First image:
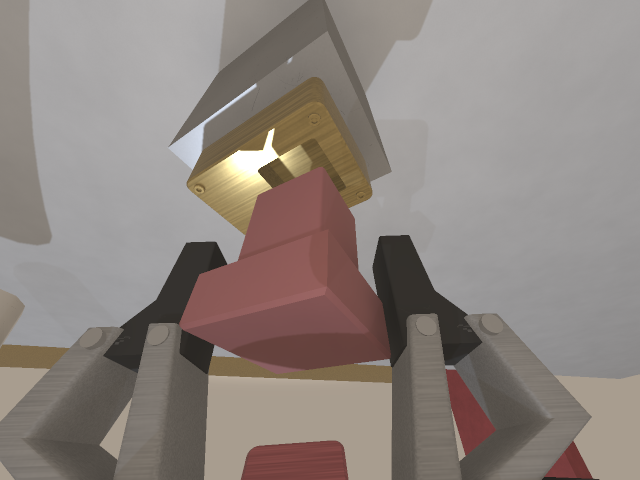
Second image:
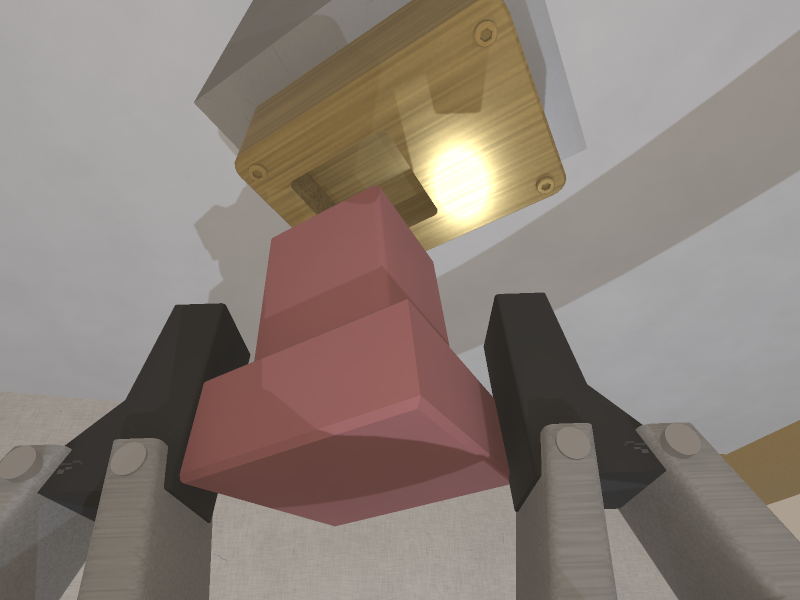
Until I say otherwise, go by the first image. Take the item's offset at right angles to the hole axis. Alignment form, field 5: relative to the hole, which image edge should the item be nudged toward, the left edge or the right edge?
Left edge

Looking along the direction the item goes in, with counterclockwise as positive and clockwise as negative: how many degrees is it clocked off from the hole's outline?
-2°

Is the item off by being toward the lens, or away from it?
Toward the lens, 1.0 mm.

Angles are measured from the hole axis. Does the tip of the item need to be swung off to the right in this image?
No.

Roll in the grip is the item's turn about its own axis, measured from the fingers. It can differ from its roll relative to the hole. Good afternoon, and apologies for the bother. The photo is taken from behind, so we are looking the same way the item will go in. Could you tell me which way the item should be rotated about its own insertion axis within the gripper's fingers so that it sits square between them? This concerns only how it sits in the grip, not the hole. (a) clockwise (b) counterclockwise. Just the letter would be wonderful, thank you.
a

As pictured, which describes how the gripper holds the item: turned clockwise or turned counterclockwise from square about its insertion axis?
It's held turned counterclockwise from square.
